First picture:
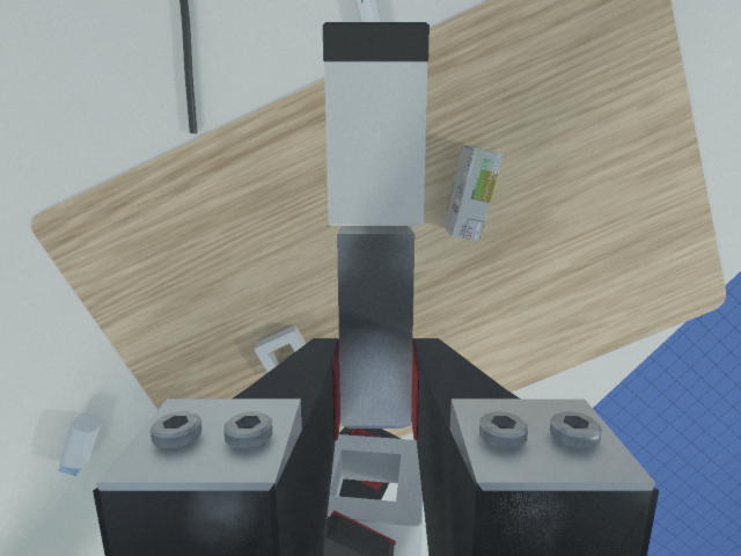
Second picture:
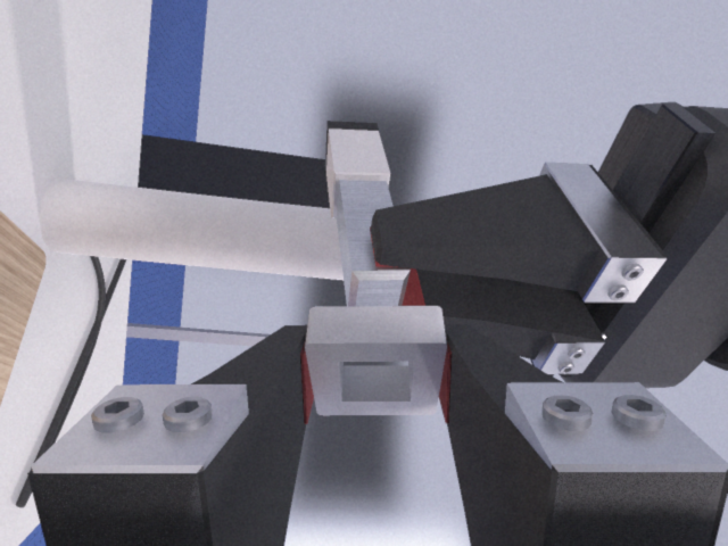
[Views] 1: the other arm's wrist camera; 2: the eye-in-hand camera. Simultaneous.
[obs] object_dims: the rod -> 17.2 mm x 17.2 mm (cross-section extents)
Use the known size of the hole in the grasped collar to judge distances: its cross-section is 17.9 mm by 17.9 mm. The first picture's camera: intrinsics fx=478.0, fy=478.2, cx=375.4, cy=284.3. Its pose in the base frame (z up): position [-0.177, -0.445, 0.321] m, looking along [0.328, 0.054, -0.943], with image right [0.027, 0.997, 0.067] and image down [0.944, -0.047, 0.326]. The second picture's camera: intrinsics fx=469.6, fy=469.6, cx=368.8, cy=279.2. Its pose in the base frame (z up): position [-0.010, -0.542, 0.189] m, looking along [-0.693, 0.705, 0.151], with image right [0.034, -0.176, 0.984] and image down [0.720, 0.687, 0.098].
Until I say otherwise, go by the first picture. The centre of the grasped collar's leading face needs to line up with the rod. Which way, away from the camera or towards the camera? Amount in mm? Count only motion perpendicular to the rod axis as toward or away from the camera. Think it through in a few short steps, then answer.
The first picture: leading end at x=366, y=473, rod at x=375, y=414
The second picture: leading end at x=375, y=346, rod at x=378, y=295
Let g be the gap along the axis, d the offset away from the first picture's camera, and s the offset to the right in the first picture
s ≈ -2.5 mm
In the first picture it looks 15.9 mm out along the axis: 0.87 g - 0.49 d - 0.01 s = 15.9
In the second picture it looks -3.2 mm across the axis (right is positive): -0.97 d - 0.26 s = -3.2
Solving: g = 20.5 mm, d = 4.0 mm
Final answer: 4.0 mm towards
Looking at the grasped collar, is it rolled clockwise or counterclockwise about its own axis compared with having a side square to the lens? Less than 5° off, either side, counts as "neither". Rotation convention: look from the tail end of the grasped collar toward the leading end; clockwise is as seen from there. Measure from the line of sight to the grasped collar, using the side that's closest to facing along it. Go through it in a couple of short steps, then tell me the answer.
Across its leading end, its midline runs from x=311, y=469 to x=423, y=478
Square to the camera, that would run from x=309, y=475 to x=423, y=471
So it's rolled about 9° counterclockwise
Final answer: counterclockwise
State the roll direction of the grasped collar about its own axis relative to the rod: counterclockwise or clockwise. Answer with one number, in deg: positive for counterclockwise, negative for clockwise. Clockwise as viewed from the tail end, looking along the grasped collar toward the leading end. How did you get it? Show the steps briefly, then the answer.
Across its leading end, its midline runs from x=311, y=469 to x=423, y=478
Matched to the rod, that would run from x=310, y=474 to x=423, y=473
So it's rolled about 7° counterclockwise
Final answer: 7
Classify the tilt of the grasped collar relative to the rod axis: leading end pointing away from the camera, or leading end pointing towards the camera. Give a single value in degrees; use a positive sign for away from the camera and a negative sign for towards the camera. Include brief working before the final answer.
Leading end at x=366, y=473
10 mm back along its center line: x=367, y=500
If it were straight, that would be at x=367, y=504
The difference has a component of 3.0 px away from the camera
At about 2.39 px/mm, that's 3.0 / 2.39 = 1.3 mm
Its tail end leans asin(1.3 / 10) = 7° that way, so its leading end points towards the camera
Final answer: -7
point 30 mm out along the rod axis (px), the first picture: x=375, y=512
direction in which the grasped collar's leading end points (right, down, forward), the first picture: [-0.01, -0.93, -0.37]
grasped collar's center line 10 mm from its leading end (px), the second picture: x=376, y=378
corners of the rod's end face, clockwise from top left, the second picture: x=358, y=280, x=403, y=279, x=396, y=310, x=354, y=310
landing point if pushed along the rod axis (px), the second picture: x=366, y=290
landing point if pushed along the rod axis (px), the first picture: x=366, y=407
